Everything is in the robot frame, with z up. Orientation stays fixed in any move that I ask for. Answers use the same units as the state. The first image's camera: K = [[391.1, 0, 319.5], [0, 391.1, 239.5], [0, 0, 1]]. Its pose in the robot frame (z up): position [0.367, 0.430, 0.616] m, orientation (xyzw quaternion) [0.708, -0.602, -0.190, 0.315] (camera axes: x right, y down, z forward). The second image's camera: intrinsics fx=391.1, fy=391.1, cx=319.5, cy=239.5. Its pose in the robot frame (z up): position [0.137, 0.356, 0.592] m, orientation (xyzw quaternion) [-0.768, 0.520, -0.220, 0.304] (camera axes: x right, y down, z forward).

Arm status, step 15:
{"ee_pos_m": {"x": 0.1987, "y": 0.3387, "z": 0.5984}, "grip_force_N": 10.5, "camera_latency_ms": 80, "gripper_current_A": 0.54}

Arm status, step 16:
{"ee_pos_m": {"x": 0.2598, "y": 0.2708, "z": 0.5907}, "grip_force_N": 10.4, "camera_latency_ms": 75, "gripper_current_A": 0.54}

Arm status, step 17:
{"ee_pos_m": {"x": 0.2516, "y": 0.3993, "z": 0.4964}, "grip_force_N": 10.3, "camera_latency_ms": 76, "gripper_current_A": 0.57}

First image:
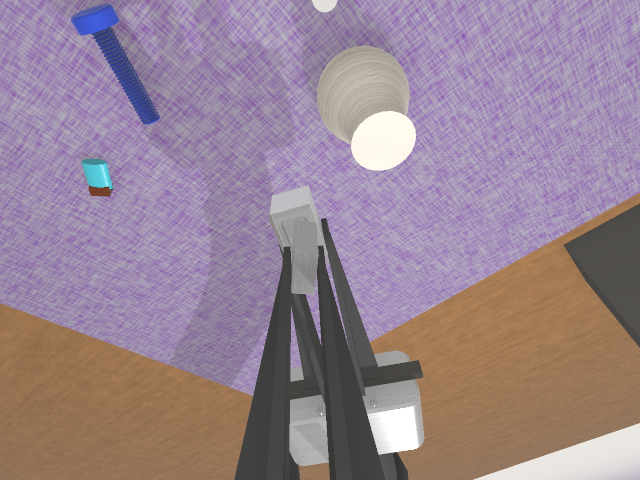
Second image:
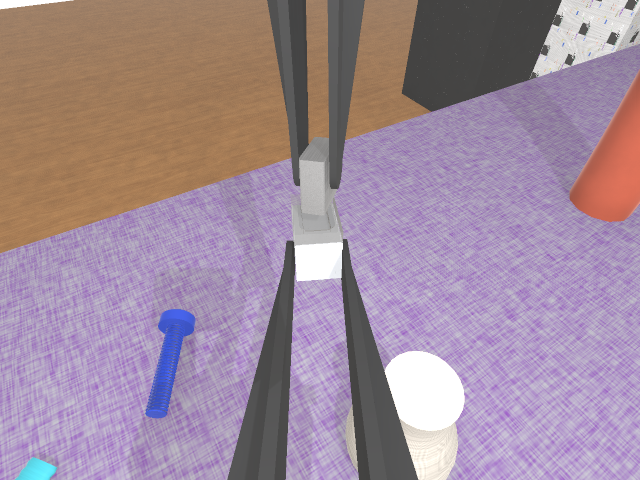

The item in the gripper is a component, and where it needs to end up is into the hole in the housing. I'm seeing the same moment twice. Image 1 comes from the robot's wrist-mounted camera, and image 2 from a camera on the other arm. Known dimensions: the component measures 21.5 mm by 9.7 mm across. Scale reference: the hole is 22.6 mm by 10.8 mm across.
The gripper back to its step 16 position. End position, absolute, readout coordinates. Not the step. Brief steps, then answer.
Now at {"x": 0.2516, "y": 0.3993, "z": 0.4964}
Move by {"x": 0.0082, "y": -0.1285, "z": 0.0943}
x: 0.2516 + 0.0082 = 0.2598
y: 0.3993 - 0.1285 = 0.2708
z: 0.4964 + 0.0943 = 0.5907
So: {"x": 0.2598, "y": 0.2708, "z": 0.5907}
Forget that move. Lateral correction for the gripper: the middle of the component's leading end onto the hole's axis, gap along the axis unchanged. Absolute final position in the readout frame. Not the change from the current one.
{"x": 0.2487, "y": 0.4004, "z": 0.4967}
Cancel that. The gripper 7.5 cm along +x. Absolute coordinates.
{"x": 0.3266, "y": 0.3993, "z": 0.4964}
